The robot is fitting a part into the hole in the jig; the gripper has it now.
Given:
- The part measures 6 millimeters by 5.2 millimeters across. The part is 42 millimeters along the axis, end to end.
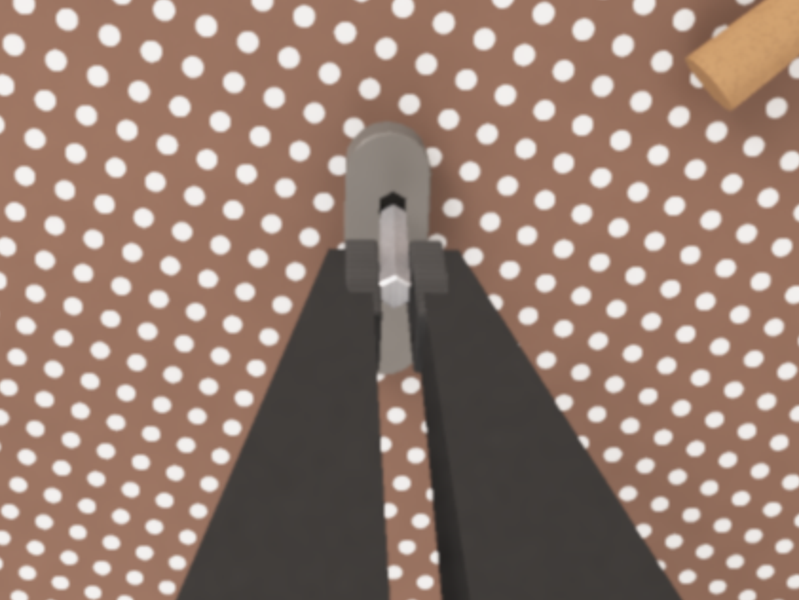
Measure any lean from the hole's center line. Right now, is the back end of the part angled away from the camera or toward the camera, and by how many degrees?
Toward the camera, 3 degrees
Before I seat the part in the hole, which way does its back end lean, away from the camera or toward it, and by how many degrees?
Toward the camera, by 3 degrees.
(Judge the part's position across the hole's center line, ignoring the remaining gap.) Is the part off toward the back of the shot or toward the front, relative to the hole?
Toward the back
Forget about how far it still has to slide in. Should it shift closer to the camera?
Yes
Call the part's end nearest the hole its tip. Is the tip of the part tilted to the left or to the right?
The tip is tilted to the right.
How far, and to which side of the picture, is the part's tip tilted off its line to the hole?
2° to the right
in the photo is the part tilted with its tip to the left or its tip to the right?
right
